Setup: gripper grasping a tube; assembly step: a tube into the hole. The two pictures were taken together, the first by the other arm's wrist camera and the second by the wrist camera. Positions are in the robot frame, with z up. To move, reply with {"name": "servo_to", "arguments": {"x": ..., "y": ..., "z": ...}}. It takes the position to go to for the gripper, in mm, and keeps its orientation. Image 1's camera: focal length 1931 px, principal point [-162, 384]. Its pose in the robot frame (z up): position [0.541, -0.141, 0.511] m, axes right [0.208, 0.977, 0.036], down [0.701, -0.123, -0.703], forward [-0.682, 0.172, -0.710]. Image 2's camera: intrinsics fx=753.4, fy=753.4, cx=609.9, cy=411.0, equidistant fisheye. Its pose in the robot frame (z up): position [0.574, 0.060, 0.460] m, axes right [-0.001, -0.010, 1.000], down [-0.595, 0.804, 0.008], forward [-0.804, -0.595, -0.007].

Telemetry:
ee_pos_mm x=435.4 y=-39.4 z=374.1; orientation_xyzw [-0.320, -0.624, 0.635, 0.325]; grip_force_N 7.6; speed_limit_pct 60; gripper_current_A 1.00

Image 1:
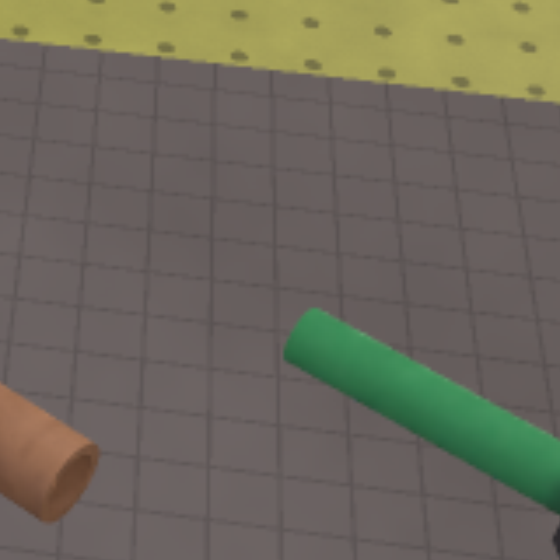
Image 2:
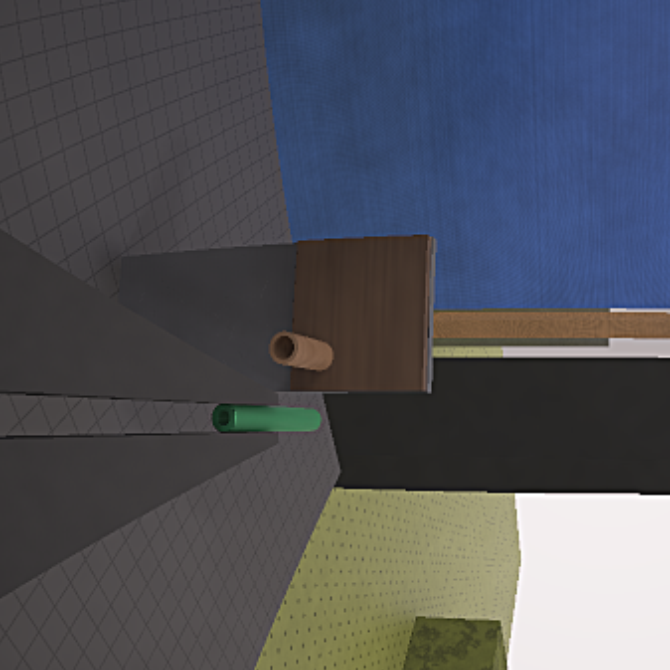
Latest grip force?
7.6 N
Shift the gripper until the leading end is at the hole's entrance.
{"name": "servo_to", "arguments": {"x": 438.9, "y": -63.9, "z": 359.3}}
